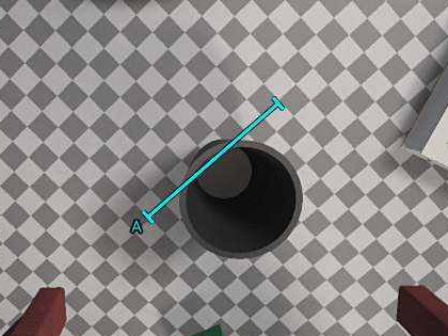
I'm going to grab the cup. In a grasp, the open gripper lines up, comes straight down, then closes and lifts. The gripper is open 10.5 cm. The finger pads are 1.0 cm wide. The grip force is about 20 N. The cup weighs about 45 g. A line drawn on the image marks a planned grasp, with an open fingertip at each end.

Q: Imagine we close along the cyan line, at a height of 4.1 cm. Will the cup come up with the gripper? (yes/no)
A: yes
